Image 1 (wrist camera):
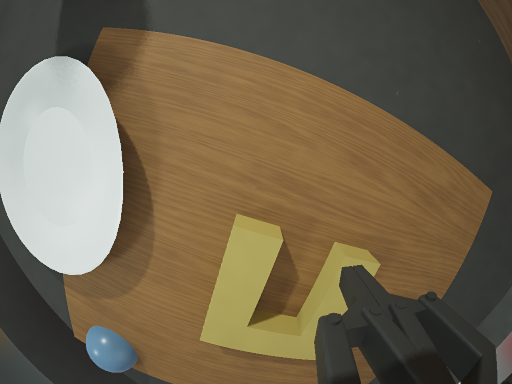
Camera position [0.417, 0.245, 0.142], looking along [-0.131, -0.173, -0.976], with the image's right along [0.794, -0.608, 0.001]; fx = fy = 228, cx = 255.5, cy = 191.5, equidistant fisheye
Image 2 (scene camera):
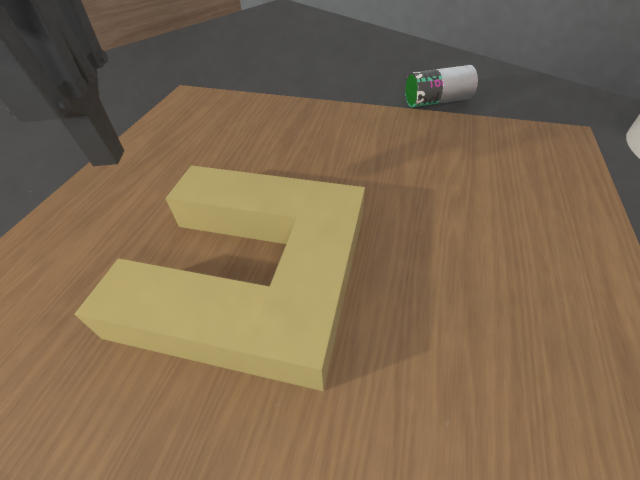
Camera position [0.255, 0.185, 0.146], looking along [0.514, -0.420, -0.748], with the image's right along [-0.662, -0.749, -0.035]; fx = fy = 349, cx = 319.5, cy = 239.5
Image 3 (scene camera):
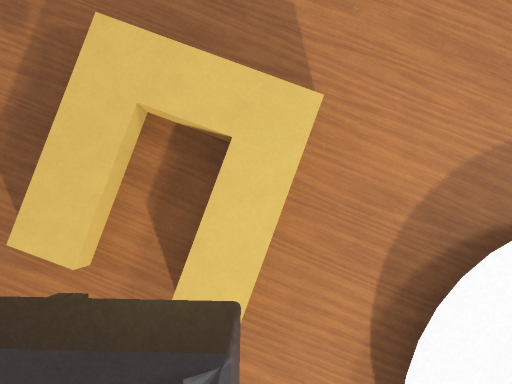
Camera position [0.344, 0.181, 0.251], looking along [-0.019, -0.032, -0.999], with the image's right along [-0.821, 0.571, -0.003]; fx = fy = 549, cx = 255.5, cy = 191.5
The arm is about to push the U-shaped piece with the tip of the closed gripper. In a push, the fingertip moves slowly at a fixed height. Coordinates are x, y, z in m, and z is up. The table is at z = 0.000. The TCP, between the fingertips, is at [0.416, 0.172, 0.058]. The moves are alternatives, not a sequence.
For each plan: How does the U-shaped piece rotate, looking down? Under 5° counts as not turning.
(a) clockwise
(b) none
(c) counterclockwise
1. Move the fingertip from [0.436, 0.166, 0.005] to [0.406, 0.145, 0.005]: a
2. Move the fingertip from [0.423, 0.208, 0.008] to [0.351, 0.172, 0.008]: c
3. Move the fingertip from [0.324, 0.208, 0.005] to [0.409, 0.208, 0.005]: a
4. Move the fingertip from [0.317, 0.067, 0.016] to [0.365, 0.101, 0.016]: c
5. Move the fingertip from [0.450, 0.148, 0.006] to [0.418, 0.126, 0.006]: a
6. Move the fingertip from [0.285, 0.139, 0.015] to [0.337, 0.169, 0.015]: a
